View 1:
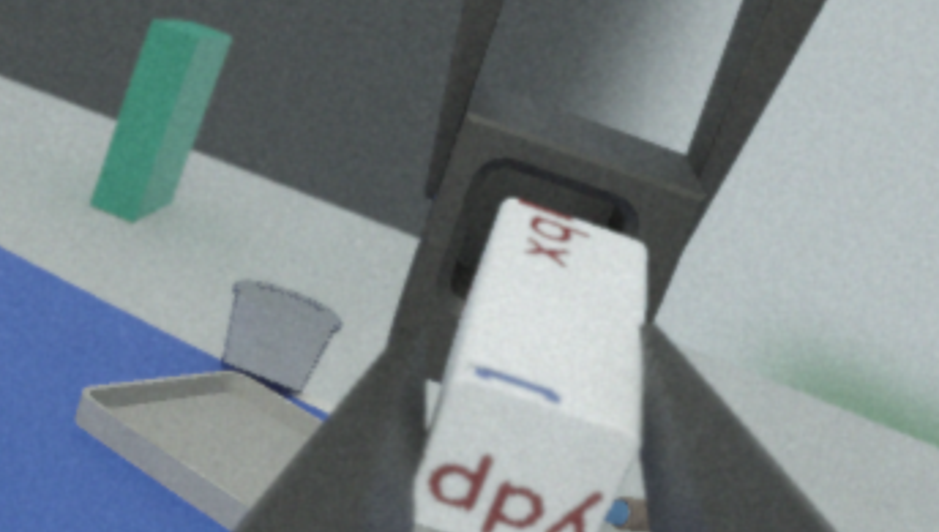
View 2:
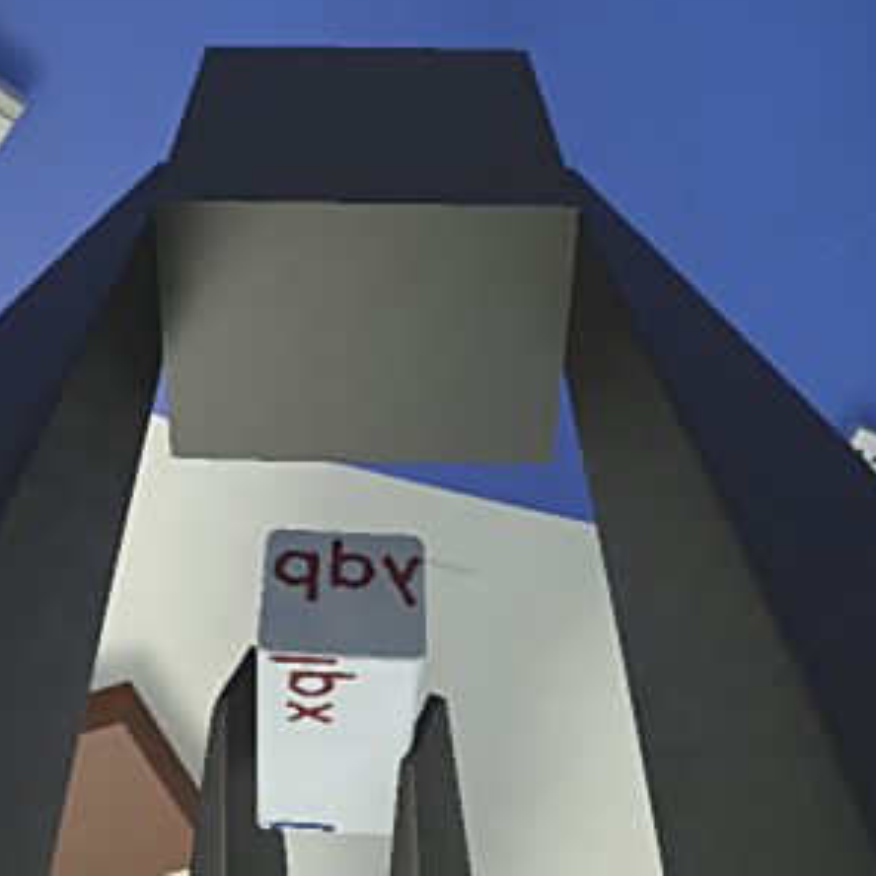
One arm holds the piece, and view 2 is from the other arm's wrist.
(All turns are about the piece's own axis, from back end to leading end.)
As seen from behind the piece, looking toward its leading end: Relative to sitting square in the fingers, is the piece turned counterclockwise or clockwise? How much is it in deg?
Clockwise, 19 deg

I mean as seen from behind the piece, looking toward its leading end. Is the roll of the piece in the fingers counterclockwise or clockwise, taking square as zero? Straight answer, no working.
Clockwise
